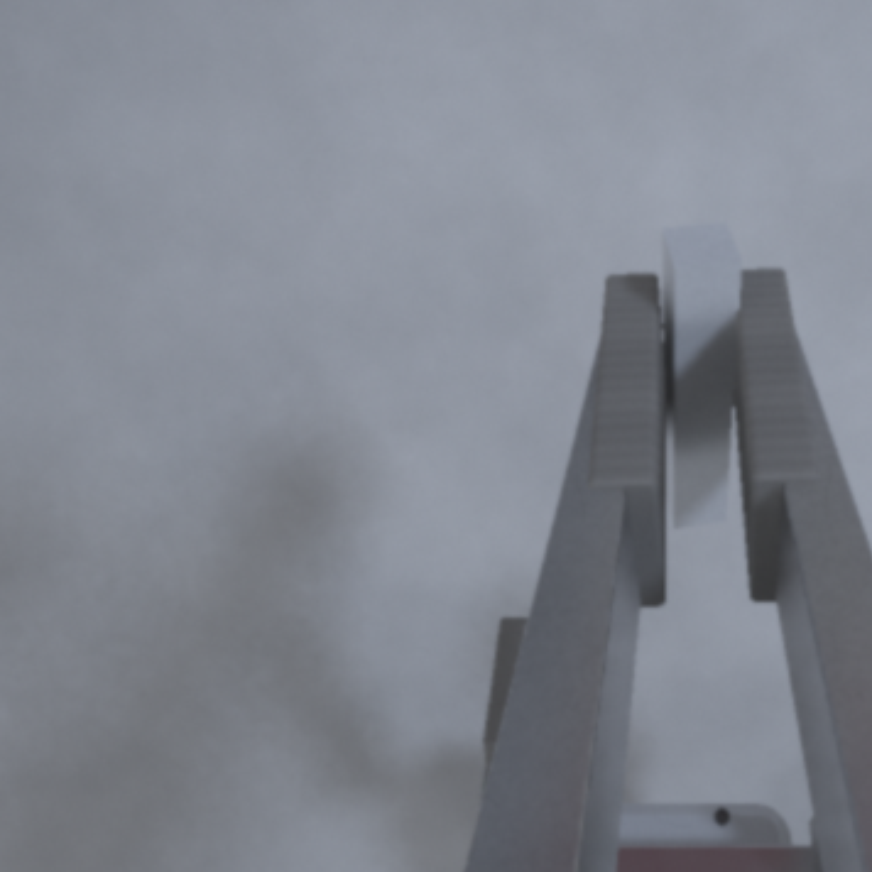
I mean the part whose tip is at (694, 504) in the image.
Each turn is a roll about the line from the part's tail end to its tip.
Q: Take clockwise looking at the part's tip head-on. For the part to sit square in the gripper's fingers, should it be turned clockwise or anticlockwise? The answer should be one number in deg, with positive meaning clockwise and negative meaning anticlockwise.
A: -10
